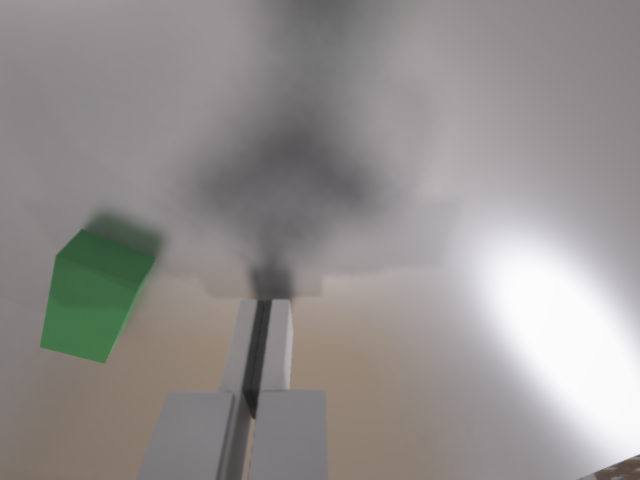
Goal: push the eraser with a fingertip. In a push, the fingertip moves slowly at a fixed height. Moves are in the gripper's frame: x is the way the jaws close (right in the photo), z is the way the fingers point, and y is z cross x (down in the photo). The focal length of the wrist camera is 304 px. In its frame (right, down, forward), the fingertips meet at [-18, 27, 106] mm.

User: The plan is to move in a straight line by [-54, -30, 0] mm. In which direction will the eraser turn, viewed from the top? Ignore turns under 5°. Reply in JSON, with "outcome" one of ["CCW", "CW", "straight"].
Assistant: {"outcome": "CCW"}
